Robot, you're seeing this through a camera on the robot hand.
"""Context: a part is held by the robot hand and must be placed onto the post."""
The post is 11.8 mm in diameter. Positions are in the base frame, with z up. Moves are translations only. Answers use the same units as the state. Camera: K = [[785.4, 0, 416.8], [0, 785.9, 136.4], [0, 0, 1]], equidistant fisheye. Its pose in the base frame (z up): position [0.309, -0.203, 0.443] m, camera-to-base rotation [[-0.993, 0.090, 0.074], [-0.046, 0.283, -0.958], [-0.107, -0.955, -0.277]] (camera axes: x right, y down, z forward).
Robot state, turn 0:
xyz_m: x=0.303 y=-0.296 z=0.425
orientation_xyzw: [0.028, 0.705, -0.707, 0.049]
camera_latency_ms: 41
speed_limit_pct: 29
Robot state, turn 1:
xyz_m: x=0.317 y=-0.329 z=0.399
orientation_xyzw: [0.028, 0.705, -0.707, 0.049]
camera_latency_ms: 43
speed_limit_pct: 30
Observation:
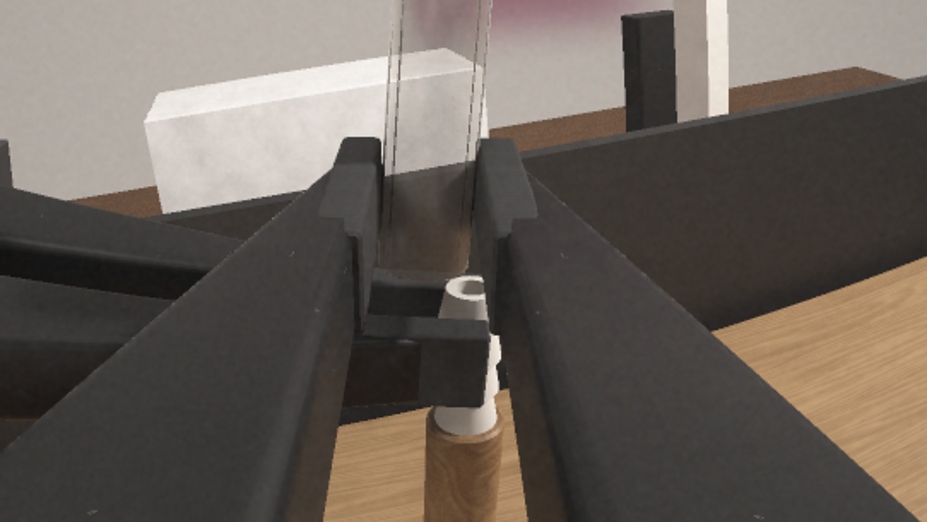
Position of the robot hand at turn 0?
x=0.303 y=-0.296 z=0.425
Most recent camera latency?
43 ms
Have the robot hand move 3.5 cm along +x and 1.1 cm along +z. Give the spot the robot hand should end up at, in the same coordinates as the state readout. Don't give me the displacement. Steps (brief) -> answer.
Now at x=0.317 y=-0.329 z=0.399
Move by x=0.035 y=0.000 z=0.011
x: 0.317 + 0.035 = 0.352
y: -0.329 + 0.000 = -0.329
z: 0.399 + 0.011 = 0.410
Answer: x=0.352 y=-0.329 z=0.410
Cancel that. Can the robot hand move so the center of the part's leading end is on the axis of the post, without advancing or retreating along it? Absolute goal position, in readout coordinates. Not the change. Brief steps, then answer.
Now at x=0.317 y=-0.329 z=0.399
Move by x=-0.009 y=0.000 z=-0.001
x: 0.317 - 0.009 = 0.308
y: -0.329 + 0.000 = -0.329
z: 0.399 - 0.001 = 0.398
Answer: x=0.308 y=-0.329 z=0.398
